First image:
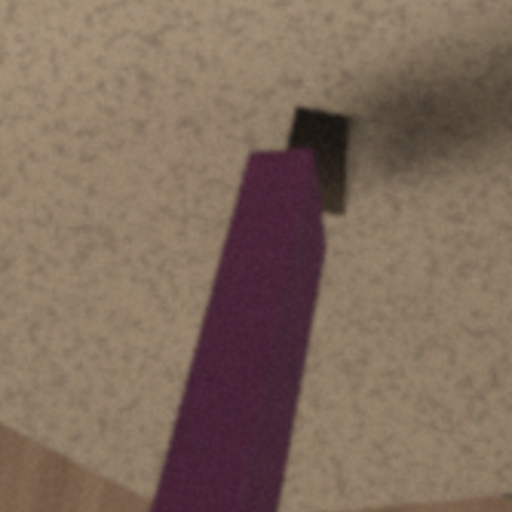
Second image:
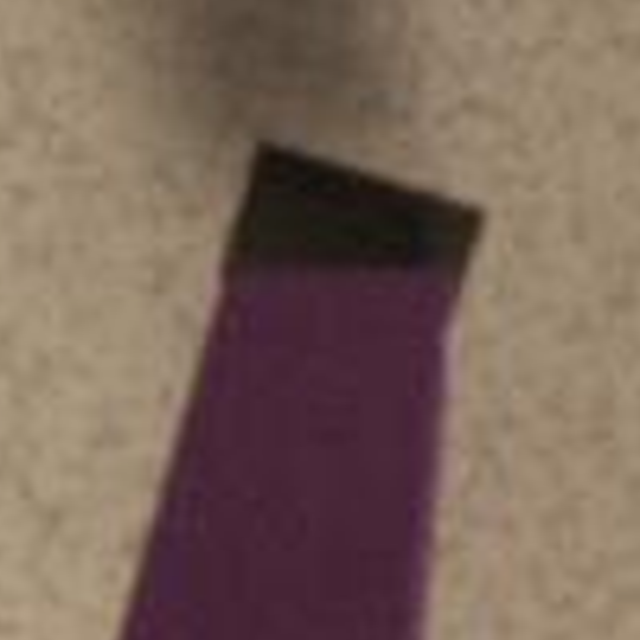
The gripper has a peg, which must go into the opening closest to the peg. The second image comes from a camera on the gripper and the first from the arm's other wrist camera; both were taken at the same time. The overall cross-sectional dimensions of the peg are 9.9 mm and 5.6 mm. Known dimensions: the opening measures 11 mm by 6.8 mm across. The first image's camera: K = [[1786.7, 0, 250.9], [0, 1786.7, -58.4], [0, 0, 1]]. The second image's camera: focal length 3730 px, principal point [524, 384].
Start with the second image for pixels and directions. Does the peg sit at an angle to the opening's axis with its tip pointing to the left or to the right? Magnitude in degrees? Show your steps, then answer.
Tip at [336, 330]
30 mm back along its center line: [288, 589]
If it were straight, that would be at [349, 539]
The difference has a component of 62.1 px to the left
At about 27.24 px/mm, that's 62.1 / 27.24 = 2.3 mm
Its back end leans asin(2.3 / 30) = 4° that way, so its tip points to the right
So: 4 degrees right
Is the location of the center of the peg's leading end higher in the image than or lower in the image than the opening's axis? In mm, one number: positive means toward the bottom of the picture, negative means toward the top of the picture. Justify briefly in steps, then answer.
Tip at [336, 330], opening at [352, 242]
Gap along the axis ≈ 6.4 mm
Pushed straight in, it lands at [334, 295]
Its miss has a component of 52.6 px toward the bottom of the picture
Scale that way ≈ 21.12 px/mm
Offset = 52.6 / 21.12 = 2.5 mm
So: 2.5
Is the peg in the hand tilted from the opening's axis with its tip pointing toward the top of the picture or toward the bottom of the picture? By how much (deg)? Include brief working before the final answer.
Tip at [336, 330]
30 mm back along its center line: [288, 589]
If it were straight, that would be at [349, 539]
The difference has a component of 50.0 px toward the bottom of the picture
At about 25.84 px/mm, that's 50.0 / 25.84 = 1.9 mm
Its back end leans asin(1.9 / 30) = 4° that way, so its tip points toward the top of the picture
So: 4 degrees up
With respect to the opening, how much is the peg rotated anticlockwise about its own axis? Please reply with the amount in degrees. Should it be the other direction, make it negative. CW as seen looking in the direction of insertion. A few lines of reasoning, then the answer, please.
Across its tip, its midline runs from [225, 331] to [448, 330]
Matched to the opening, that would run from [230, 297] to [442, 364]
So it's rolled about 19° anticlockwise
So: 19
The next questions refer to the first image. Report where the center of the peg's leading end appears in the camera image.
[288, 198]
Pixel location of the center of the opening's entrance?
[320, 162]
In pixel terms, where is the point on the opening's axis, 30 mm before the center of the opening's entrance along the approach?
[307, 394]
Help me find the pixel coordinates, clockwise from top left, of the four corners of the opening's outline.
[295, 105], [370, 119], [344, 217], [272, 203]
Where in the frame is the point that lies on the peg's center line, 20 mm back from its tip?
[256, 339]
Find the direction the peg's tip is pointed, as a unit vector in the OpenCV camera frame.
[0.14, -0.41, 0.90]
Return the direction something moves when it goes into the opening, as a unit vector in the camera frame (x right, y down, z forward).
[0.07, -0.48, 0.88]
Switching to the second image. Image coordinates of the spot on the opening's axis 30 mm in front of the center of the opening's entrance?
[367, 425]
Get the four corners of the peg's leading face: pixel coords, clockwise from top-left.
[223, 271], [447, 270], [448, 390], [228, 390]
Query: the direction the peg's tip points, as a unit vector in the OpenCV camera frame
[0.01, -0.33, 0.94]
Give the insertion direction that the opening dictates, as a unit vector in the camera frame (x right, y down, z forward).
[-0.06, -0.27, 0.96]
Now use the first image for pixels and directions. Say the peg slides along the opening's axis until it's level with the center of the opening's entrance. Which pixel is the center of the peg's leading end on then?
[292, 156]
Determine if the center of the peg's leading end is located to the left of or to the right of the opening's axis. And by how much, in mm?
2.6 mm left
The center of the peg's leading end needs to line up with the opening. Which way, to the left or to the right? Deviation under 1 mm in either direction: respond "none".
right
